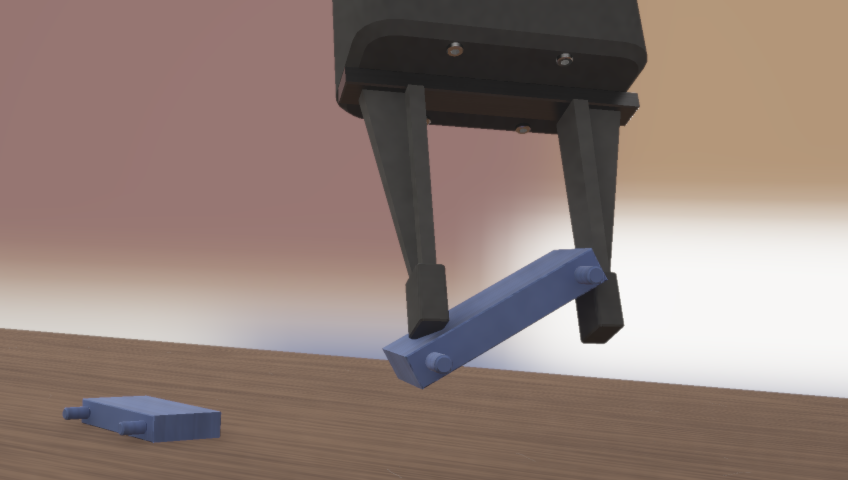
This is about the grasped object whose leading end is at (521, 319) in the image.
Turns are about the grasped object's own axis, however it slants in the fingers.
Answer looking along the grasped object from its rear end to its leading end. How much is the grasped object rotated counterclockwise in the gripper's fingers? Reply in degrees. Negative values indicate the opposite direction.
-31
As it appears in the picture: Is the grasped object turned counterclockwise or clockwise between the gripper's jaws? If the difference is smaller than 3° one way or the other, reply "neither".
counterclockwise
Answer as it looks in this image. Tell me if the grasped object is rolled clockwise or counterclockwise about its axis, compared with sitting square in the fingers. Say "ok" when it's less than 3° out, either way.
counterclockwise
